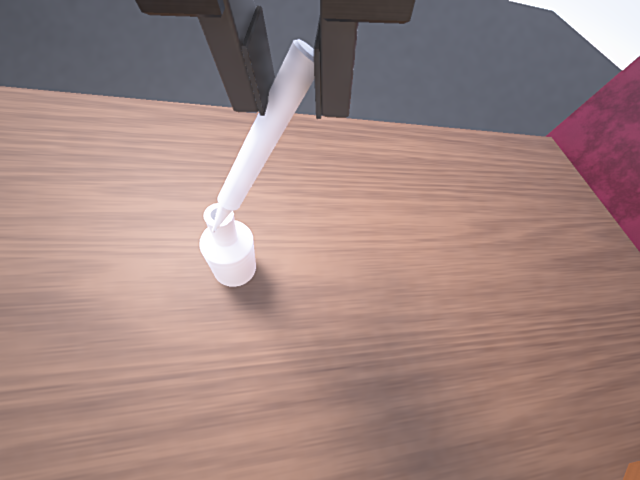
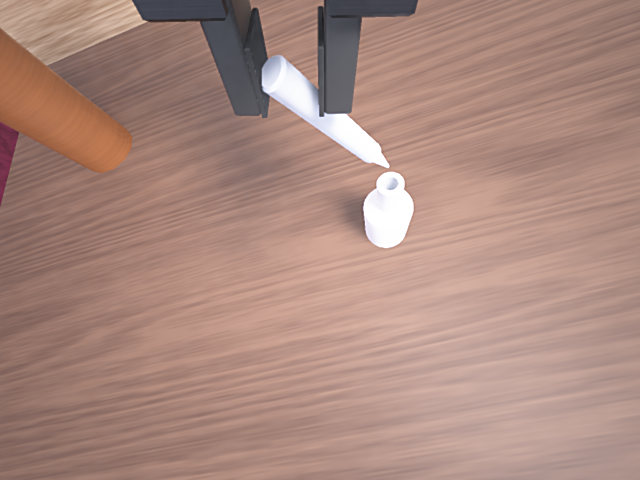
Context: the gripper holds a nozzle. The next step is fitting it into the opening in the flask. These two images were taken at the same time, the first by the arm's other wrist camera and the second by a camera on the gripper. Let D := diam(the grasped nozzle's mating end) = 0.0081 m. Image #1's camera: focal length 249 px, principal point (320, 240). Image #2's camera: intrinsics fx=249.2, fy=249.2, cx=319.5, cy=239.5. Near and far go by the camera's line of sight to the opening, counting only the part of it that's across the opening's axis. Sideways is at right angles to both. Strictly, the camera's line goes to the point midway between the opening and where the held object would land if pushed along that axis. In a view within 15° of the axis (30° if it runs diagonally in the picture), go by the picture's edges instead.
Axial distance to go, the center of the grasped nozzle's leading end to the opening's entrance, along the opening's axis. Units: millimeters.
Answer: 0.5 mm

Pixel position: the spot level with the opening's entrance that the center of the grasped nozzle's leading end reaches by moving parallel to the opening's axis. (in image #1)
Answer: (213, 231)

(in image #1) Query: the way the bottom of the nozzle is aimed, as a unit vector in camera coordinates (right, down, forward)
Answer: [-0.57, 0.54, 0.62]

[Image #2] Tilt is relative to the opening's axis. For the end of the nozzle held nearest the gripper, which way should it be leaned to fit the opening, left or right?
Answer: right

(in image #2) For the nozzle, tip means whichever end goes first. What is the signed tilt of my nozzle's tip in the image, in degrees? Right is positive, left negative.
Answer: 21°

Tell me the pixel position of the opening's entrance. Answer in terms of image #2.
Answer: (390, 183)

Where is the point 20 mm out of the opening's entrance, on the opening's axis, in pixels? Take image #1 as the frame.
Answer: (212, 193)

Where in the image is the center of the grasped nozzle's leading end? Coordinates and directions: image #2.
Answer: (387, 166)

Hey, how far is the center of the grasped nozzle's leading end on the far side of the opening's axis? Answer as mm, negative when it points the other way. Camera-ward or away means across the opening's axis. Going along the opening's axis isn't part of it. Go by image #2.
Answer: 11.9

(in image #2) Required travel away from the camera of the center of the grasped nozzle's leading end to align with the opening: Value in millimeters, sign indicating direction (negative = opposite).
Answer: -11.9

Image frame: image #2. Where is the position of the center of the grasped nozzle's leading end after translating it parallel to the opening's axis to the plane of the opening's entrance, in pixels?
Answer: (387, 166)

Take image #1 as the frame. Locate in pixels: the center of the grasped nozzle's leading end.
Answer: (213, 231)

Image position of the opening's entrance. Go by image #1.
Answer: (218, 214)

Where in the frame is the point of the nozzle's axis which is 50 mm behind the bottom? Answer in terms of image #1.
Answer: (246, 168)

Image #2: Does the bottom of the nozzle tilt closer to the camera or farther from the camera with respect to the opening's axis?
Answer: farther

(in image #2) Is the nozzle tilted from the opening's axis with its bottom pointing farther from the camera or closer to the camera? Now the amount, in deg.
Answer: farther, 17 degrees

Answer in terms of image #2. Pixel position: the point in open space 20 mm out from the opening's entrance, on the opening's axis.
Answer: (392, 164)
